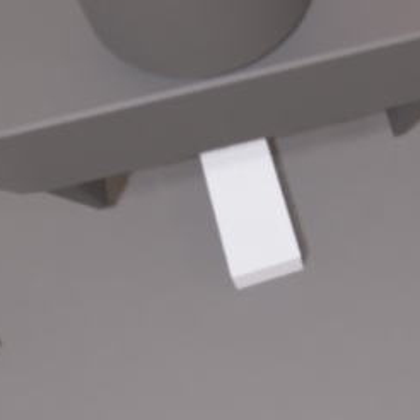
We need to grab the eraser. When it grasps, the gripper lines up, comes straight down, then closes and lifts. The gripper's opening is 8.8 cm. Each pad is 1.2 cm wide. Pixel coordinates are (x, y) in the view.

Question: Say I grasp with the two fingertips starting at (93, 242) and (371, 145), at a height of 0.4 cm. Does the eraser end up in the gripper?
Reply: Yes.
